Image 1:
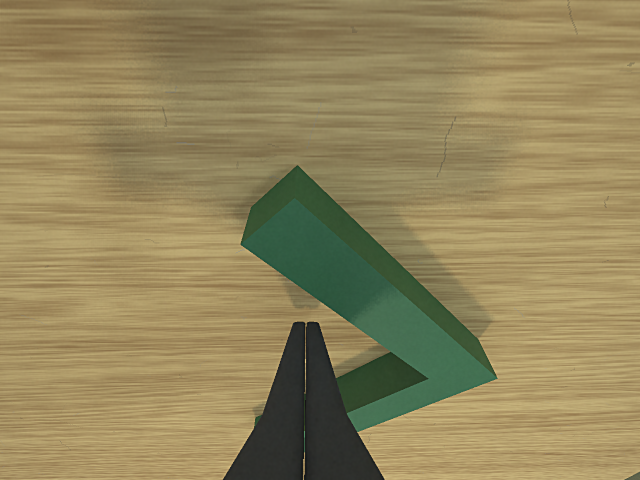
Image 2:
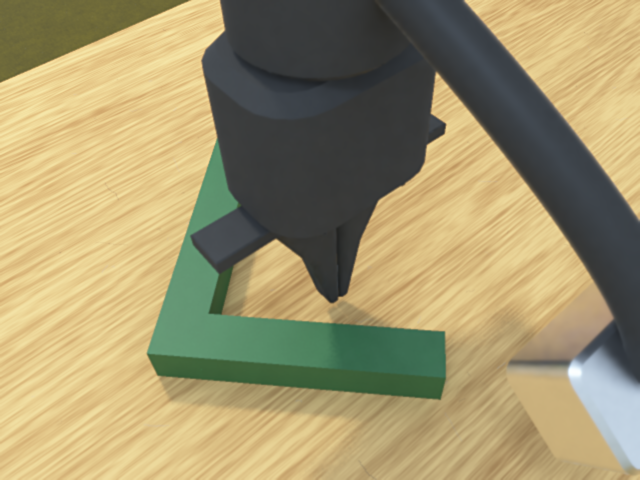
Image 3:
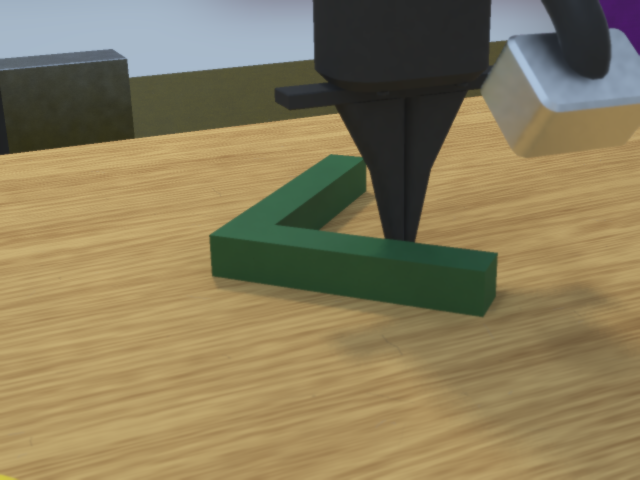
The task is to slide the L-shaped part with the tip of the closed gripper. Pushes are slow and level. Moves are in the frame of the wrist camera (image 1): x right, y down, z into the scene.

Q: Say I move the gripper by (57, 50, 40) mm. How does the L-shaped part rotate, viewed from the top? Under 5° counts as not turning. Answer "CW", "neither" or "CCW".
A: neither

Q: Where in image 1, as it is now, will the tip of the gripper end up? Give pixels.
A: (421, 403)

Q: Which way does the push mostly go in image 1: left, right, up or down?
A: right

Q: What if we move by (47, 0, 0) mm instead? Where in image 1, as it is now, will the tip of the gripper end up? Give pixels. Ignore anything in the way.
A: (429, 329)
